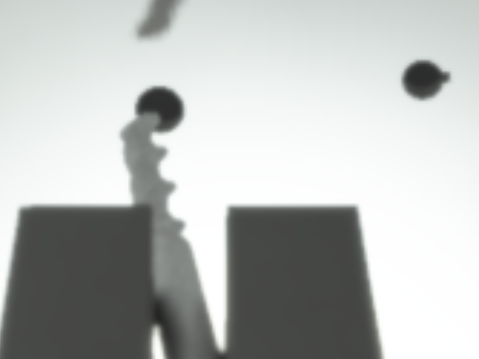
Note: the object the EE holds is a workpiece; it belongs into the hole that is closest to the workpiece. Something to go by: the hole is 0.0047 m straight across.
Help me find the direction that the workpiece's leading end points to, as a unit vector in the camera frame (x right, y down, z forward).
[-0.06, -0.32, 0.94]

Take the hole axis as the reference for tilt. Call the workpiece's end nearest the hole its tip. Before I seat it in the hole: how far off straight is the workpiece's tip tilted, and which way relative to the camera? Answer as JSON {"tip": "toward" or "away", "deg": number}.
{"tip": "away", "deg": 5}

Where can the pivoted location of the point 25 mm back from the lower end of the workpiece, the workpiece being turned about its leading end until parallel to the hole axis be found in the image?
(108, 228)

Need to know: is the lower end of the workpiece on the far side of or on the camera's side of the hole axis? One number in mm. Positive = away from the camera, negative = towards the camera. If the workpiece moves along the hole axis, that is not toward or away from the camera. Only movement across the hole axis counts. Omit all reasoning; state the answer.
-1.4

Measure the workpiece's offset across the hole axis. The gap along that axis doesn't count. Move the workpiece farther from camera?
Yes

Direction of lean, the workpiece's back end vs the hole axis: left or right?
Right

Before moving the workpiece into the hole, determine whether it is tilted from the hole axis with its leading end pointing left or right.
Left

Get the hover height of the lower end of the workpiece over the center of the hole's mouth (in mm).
10.0

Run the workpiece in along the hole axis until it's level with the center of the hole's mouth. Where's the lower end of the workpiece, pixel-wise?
(149, 92)

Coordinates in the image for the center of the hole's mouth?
(159, 110)

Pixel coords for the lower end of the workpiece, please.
(139, 126)

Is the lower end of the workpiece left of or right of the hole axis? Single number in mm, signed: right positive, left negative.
-1.3

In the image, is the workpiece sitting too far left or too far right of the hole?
Left

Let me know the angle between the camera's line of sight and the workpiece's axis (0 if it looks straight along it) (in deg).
16

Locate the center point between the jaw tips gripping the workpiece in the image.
(188, 299)

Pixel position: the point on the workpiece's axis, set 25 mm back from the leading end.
(159, 214)

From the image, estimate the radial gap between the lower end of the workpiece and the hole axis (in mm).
1.9
